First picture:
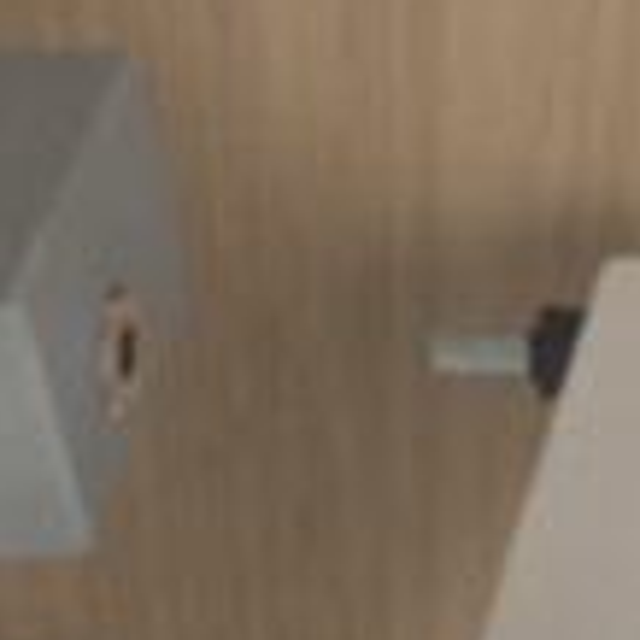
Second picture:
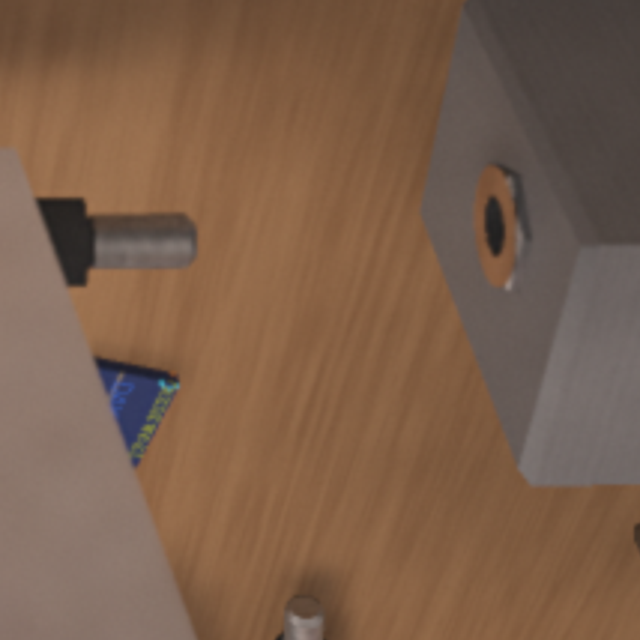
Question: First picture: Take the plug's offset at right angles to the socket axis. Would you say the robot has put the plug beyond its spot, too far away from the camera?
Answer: No
